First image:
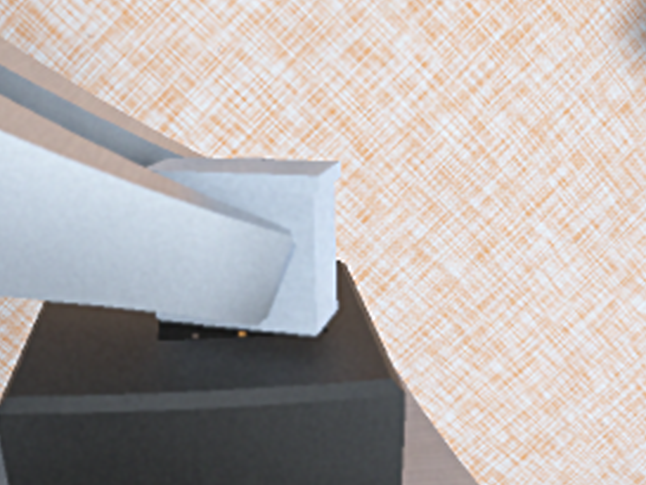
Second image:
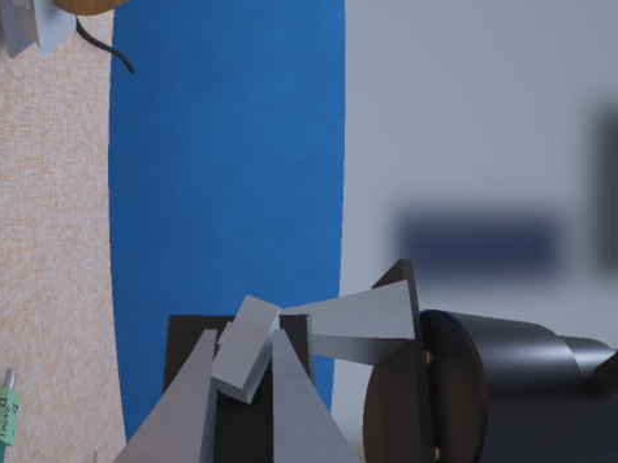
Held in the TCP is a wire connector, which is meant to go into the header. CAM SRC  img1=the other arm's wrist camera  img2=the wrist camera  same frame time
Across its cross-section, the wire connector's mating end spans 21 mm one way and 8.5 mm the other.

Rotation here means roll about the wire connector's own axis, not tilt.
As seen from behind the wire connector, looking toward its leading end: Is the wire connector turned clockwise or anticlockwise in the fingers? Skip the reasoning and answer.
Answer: clockwise

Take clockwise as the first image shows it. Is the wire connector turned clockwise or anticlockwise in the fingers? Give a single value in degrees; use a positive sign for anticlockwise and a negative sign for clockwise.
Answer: -23.8
